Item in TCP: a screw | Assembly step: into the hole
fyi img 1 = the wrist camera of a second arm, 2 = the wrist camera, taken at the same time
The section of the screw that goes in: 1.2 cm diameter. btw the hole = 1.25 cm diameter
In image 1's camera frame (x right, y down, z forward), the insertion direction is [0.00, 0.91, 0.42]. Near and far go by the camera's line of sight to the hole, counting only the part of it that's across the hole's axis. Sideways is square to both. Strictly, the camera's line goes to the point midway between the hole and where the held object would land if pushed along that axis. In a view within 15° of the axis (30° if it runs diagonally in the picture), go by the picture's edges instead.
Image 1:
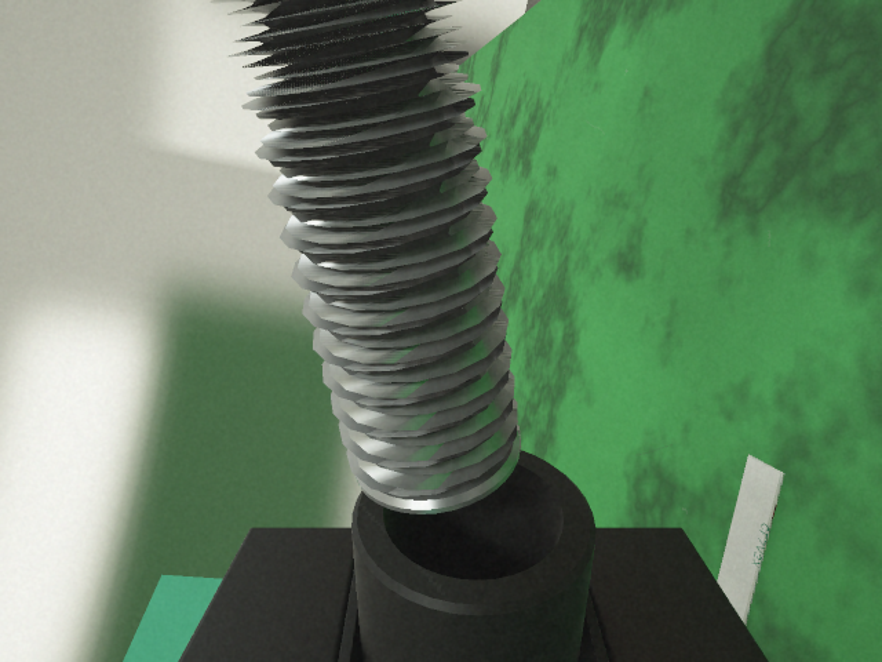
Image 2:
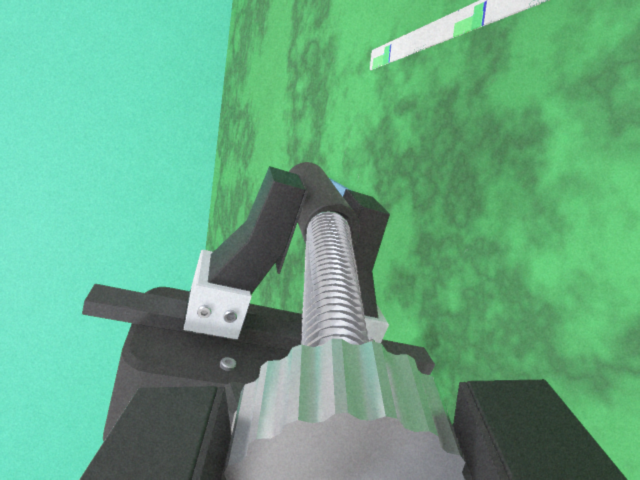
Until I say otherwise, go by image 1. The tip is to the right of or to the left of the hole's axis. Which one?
Left

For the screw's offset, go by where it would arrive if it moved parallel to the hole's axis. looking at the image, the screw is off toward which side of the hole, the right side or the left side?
the left side

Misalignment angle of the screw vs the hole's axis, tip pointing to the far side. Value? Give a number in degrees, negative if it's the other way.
+4

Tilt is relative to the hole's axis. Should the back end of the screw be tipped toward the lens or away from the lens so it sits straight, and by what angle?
Away from the lens, 4°

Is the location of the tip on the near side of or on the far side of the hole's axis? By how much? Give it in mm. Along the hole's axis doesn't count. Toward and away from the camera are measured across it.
Far side, 1.1 mm

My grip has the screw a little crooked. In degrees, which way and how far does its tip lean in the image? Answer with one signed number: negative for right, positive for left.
-9°

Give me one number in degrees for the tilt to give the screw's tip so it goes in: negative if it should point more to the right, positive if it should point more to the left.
+9°

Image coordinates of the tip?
[437, 454]

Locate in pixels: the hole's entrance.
[472, 508]

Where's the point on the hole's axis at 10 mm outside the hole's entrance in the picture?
[476, 384]

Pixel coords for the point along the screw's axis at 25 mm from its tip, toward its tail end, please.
[357, 66]

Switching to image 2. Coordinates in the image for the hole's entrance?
[332, 231]

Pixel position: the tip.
[328, 230]

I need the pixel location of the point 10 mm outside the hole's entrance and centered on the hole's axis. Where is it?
[339, 245]

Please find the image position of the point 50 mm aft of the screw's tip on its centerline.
[335, 343]

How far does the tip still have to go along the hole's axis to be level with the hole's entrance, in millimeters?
3.7 mm

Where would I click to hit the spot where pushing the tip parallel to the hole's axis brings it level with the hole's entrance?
[325, 225]

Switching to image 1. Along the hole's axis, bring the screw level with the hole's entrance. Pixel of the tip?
[437, 497]
